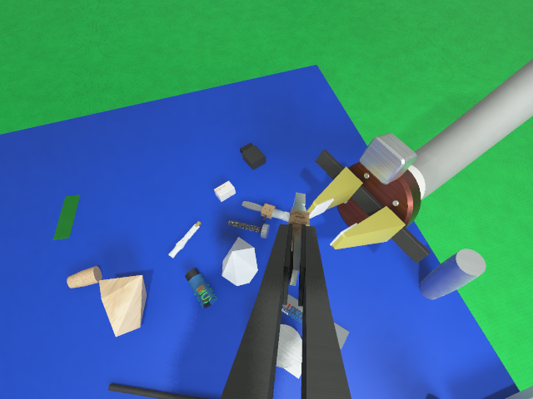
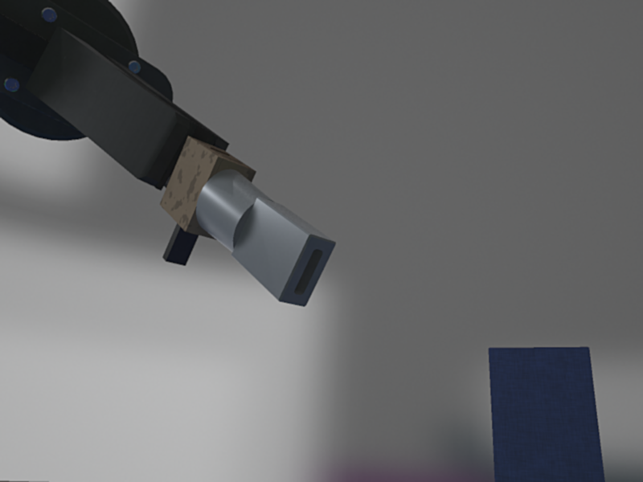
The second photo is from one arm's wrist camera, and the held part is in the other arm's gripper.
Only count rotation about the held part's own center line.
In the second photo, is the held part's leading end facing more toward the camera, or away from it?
Toward

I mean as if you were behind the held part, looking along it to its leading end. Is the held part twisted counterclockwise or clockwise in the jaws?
Clockwise
